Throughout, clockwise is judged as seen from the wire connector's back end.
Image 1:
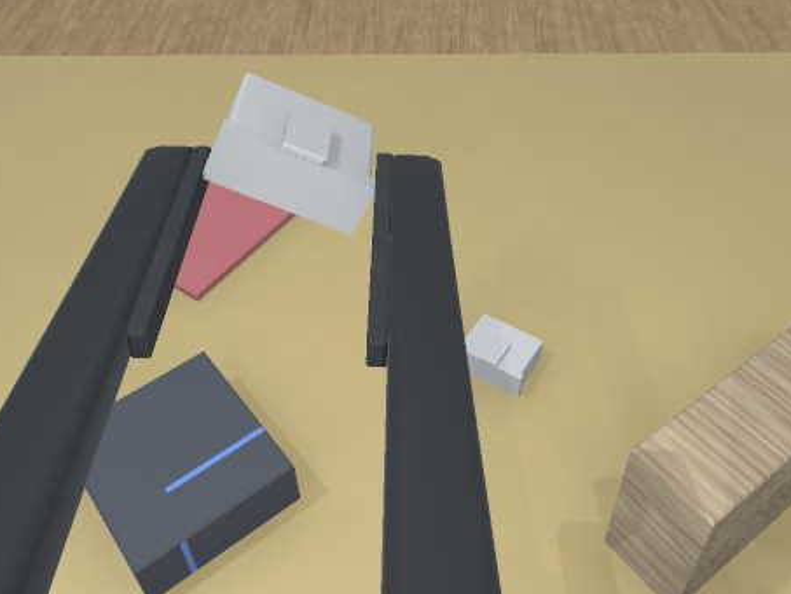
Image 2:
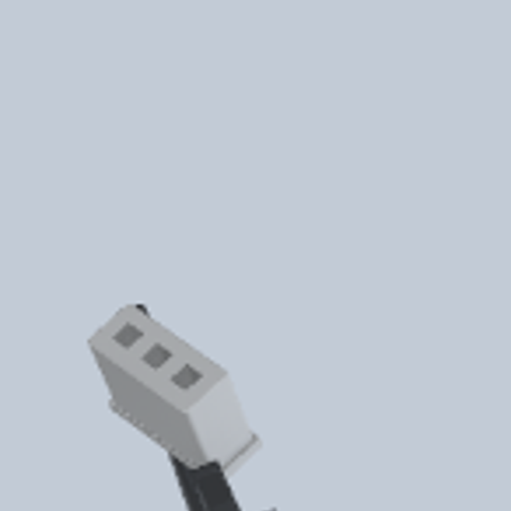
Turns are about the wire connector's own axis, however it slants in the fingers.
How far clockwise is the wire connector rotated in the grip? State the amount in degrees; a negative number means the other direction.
24
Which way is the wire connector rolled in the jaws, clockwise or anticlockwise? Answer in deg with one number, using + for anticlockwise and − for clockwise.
-24
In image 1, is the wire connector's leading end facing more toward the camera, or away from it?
away
